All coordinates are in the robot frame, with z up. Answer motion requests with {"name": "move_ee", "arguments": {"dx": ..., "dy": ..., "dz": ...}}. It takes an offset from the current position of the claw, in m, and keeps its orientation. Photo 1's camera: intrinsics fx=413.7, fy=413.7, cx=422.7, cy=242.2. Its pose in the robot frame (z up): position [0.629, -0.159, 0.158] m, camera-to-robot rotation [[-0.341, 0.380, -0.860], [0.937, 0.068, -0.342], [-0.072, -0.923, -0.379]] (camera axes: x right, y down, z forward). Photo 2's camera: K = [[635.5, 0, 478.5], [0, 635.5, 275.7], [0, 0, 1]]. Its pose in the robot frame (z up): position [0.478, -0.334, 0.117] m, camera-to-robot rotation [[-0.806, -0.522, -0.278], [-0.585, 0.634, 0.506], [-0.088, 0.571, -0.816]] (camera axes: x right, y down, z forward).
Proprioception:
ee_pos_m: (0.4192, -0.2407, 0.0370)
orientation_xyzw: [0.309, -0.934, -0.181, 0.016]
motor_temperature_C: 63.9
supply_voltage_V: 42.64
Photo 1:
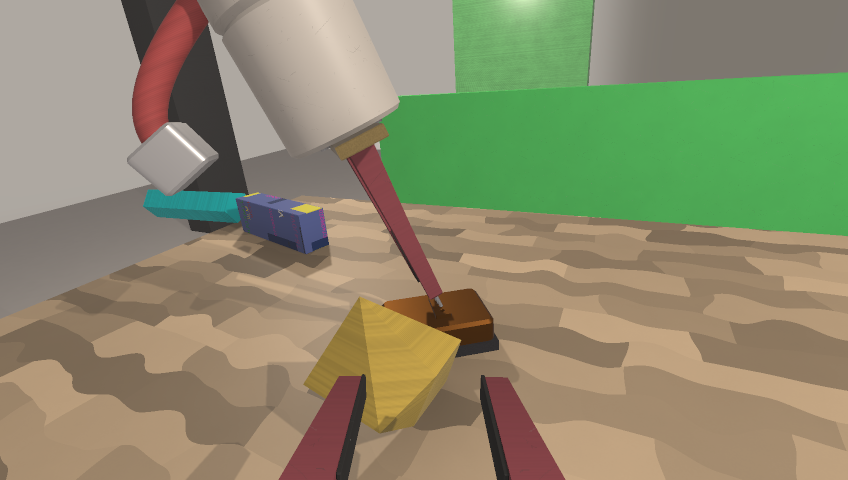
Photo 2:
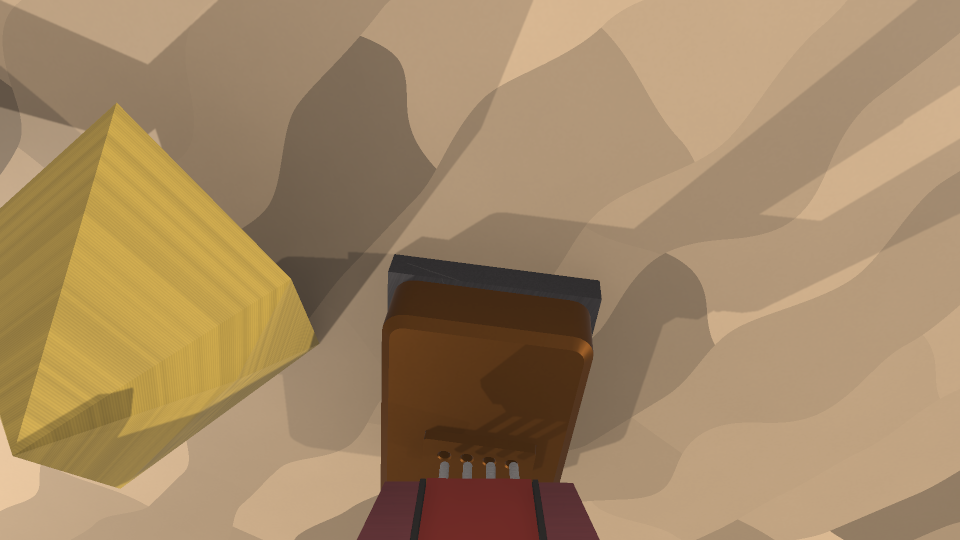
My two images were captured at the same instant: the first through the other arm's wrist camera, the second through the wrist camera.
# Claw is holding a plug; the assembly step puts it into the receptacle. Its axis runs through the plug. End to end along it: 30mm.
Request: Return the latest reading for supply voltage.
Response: 42.64 V
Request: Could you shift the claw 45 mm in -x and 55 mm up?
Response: {"name": "move_ee", "arguments": {"dx": -0.0450, "dy": 0.0000, "dz": 0.0550}}
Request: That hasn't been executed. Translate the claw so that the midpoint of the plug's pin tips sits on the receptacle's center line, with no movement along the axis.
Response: {"name": "move_ee", "arguments": {"dx": -0.0001, "dy": 0.0010, "dz": 0.0000}}
